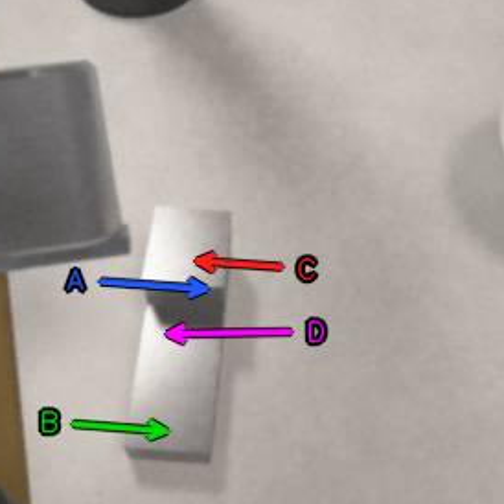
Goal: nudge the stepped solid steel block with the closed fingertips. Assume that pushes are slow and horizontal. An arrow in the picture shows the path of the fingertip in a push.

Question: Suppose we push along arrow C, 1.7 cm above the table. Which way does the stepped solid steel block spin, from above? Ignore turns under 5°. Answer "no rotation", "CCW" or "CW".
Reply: CCW
